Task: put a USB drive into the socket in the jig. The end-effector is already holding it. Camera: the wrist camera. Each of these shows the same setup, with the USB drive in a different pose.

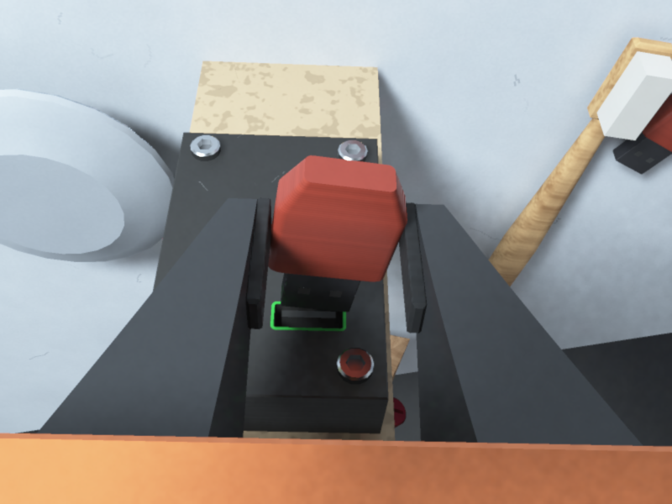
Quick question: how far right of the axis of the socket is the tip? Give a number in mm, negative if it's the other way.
1.1
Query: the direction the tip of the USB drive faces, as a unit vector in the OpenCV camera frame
[-0.17, 0.58, 0.80]

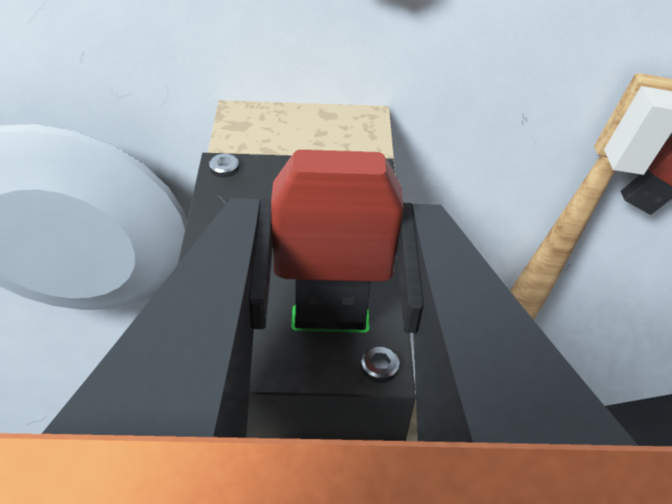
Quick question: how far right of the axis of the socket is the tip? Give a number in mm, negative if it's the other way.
0.0
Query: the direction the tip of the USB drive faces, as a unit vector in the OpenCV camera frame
[-0.04, 0.70, 0.72]

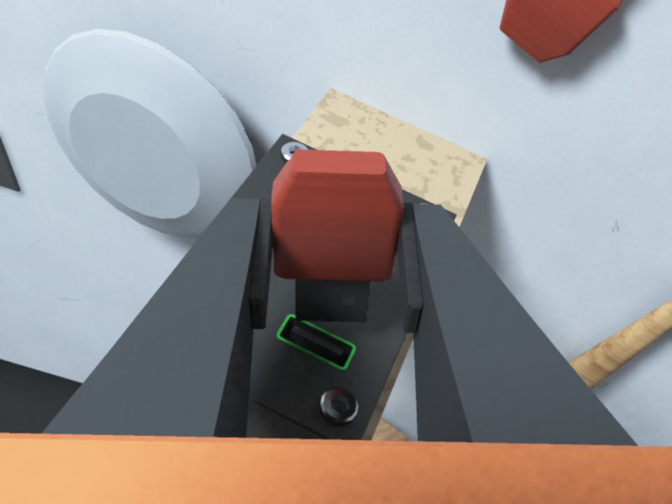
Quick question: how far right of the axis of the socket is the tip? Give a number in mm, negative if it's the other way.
0.5
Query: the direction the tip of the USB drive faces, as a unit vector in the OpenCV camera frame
[-0.04, 0.70, 0.72]

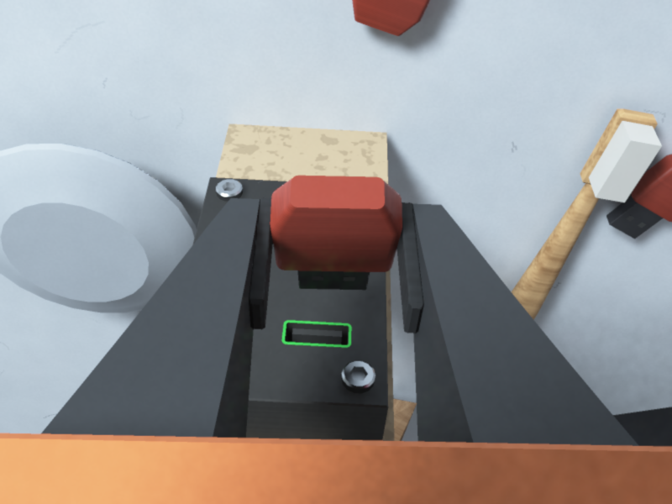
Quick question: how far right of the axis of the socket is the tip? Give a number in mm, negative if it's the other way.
2.5
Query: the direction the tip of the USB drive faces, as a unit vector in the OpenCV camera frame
[-0.02, 0.40, 0.92]

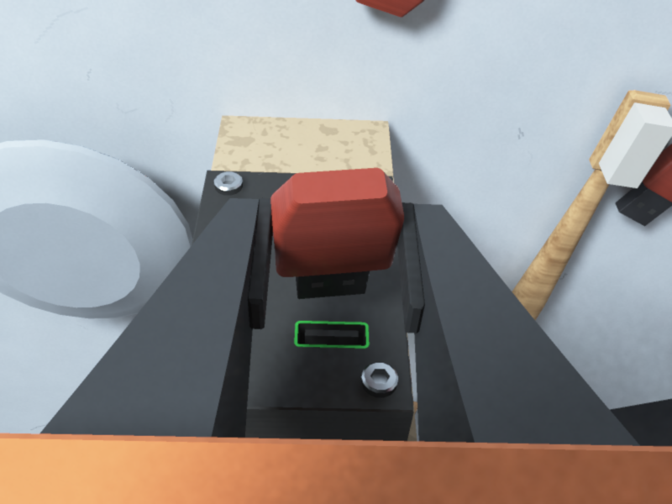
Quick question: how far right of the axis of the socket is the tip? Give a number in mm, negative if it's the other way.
-0.8
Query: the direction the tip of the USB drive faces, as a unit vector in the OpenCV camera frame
[-0.04, 0.46, 0.88]

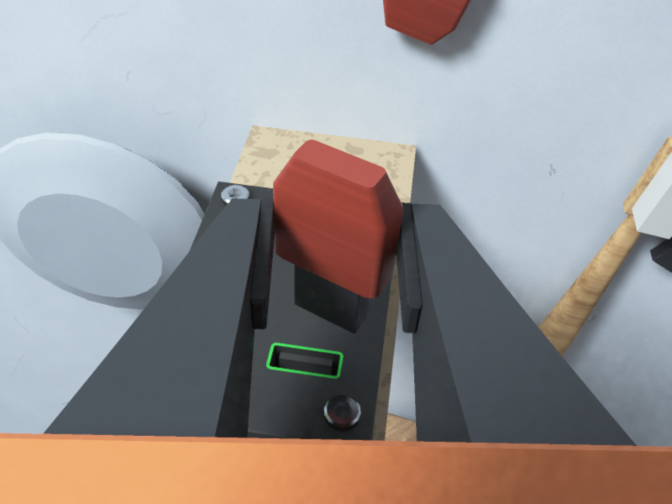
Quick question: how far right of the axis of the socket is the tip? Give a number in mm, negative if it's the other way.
4.1
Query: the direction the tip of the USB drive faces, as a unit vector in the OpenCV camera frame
[-0.04, 0.69, 0.73]
